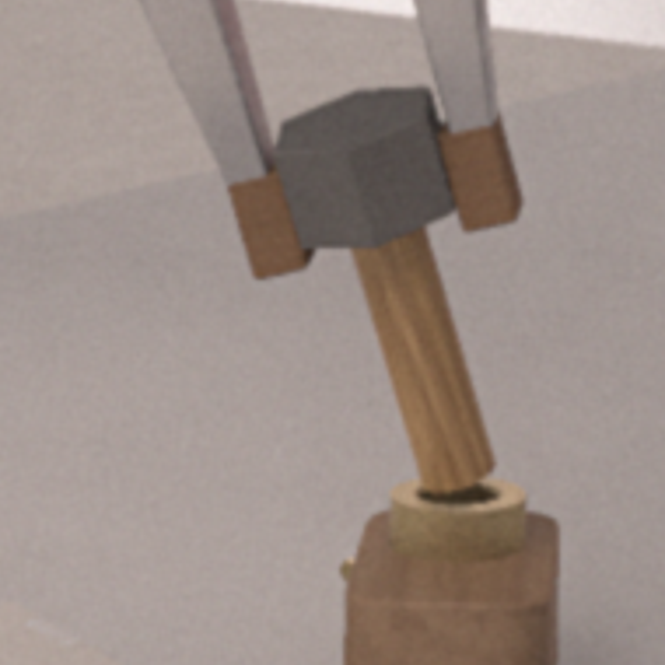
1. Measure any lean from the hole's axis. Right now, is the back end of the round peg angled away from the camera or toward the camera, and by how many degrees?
Toward the camera, 9 degrees
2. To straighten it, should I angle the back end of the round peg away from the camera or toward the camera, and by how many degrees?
Away from the camera, 9 degrees
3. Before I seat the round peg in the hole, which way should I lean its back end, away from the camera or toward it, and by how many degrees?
Away from the camera, by 9 degrees.
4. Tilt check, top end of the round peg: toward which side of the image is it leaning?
Left
